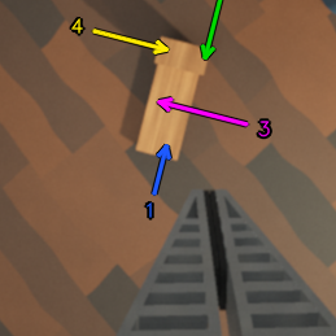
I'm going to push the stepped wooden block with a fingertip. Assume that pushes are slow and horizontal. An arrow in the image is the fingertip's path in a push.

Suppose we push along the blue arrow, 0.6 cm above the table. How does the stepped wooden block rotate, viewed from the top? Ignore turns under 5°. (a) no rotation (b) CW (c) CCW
a
